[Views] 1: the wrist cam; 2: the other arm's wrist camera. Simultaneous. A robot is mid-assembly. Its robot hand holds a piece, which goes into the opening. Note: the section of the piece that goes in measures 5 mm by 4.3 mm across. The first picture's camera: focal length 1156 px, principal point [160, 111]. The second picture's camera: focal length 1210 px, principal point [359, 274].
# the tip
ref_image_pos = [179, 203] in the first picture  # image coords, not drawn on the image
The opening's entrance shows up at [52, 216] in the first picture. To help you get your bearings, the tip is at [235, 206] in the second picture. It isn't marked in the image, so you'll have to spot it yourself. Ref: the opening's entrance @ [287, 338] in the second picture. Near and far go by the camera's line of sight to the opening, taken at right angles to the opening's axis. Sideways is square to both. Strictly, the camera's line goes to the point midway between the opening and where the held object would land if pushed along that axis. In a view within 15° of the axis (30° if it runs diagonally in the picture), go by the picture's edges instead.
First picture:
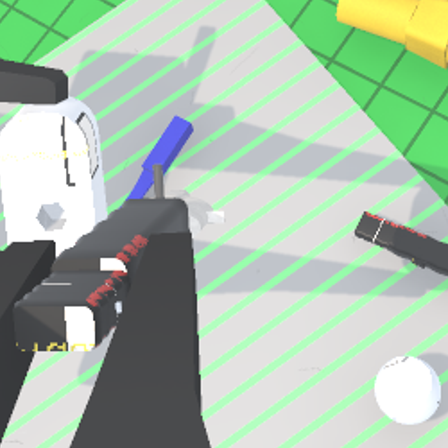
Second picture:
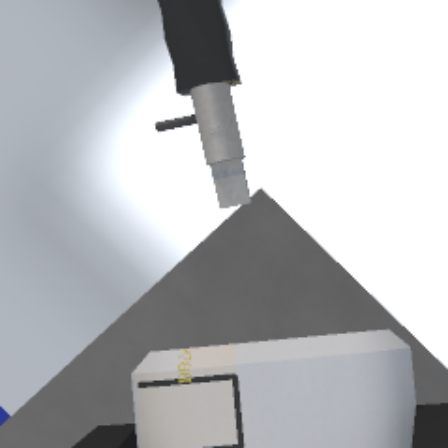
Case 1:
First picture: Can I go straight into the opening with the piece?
Not yet. Swing the piece's rear end 10° right and 3° away from the camera, pivoting on its tip. Move the piece 18.5 mm left and 17.2 mm away from the camera. Then push it straight in.
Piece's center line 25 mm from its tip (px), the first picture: [140, 242]
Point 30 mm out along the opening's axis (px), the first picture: [15, 281]
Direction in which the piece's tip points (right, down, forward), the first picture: [0.22, -0.13, 0.97]
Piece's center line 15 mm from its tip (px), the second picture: [212, 98]
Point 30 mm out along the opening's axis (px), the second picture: [264, 85]
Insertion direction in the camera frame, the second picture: [0.09, 0.99, -0.05]
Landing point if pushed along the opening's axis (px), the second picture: [248, 342]
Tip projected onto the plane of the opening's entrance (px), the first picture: [187, 169]

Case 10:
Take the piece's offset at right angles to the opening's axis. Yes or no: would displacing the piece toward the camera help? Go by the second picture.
Yes

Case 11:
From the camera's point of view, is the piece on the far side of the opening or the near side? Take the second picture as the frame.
The far side
